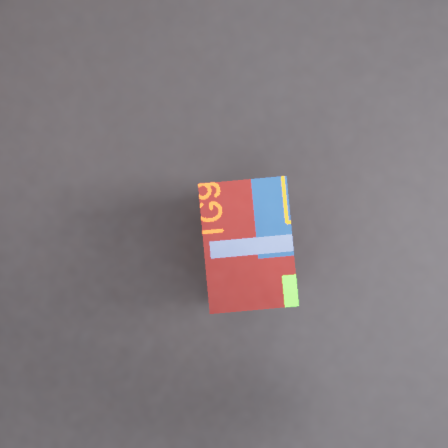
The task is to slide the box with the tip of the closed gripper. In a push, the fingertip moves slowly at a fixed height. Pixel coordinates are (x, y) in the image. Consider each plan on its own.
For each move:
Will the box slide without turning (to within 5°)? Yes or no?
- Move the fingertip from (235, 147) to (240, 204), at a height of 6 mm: Yes
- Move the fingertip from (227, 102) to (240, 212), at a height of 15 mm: Yes
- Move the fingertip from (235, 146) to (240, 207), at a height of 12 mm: Yes
